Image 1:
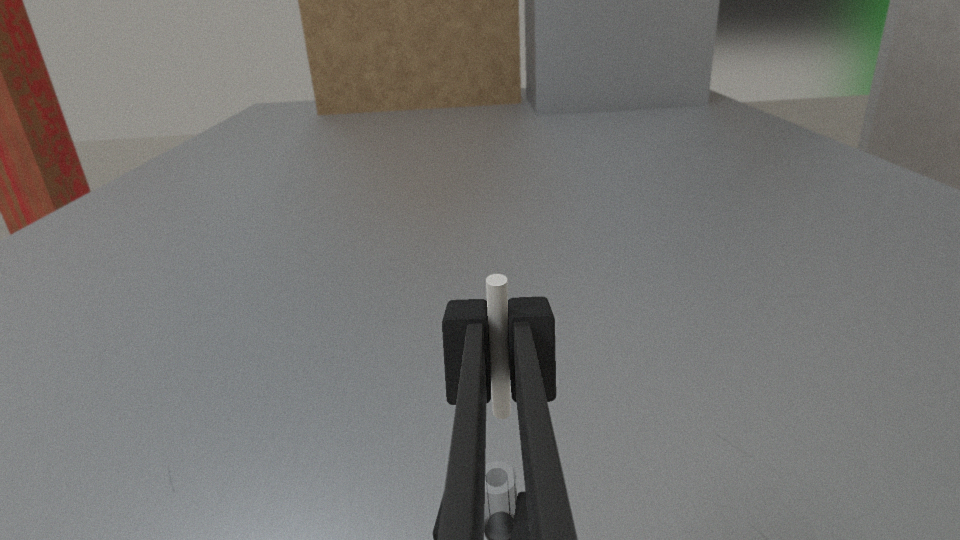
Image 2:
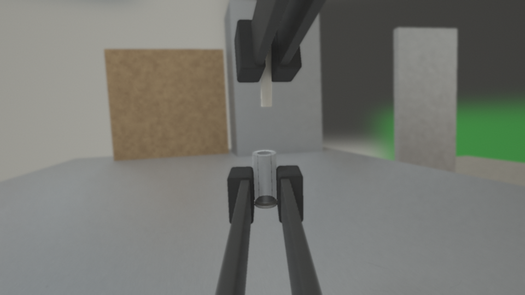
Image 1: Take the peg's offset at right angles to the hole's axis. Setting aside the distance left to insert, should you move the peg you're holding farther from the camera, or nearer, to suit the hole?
Nearer
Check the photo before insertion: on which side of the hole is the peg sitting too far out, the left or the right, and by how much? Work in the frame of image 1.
The right, 3 mm
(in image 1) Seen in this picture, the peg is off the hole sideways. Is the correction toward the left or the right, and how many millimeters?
Toward the left, 3 mm
